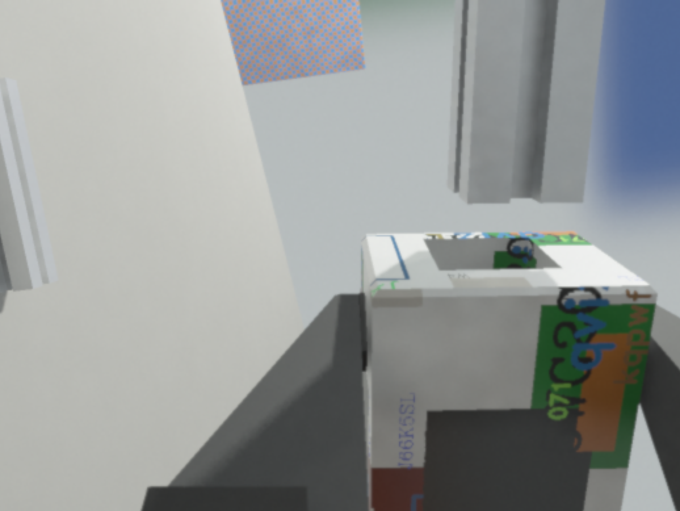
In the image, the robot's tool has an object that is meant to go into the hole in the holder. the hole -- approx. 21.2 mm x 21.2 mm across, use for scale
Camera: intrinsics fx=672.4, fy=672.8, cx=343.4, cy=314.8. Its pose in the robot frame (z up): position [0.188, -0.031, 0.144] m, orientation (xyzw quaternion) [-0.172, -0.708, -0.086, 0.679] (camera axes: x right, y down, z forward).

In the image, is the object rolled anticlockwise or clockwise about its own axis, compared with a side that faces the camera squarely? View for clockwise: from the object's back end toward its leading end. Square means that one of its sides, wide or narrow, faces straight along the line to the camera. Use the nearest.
anticlockwise
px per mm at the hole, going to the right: 5.5
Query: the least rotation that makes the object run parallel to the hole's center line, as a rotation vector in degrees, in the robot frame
[0, 0, 2]
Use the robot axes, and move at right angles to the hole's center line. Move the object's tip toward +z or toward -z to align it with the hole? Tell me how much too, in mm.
-z, 4 mm
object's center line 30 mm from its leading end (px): (523, 17)
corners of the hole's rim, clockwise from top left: (422, 238), (528, 237), (563, 268), (439, 270)
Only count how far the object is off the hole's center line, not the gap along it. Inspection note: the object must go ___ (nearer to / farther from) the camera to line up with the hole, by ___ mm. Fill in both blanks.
Nearer to, 5 mm
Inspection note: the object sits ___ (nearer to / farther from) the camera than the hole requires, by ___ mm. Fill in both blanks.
Farther from, 5 mm
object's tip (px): (509, 194)
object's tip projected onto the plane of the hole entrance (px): (505, 246)
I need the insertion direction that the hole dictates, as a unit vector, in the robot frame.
[0.00, 0.99, -0.12]
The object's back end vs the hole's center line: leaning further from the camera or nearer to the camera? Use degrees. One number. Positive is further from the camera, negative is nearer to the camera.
2
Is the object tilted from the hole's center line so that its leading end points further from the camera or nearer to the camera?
nearer
